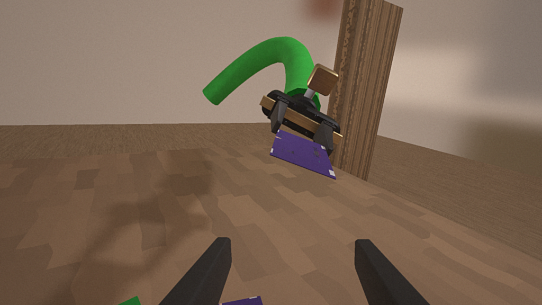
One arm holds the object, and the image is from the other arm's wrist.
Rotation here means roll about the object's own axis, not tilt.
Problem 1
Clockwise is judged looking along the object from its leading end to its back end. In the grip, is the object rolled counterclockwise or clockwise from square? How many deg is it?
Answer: 6.7° counterclockwise
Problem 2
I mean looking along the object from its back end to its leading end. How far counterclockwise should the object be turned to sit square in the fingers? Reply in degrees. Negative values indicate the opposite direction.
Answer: 6.7
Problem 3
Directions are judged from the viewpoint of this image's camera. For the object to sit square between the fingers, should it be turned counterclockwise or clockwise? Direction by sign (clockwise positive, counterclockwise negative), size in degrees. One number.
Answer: 6.7
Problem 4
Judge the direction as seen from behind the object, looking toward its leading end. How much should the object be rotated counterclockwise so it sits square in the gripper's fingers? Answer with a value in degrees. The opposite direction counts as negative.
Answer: 6.7
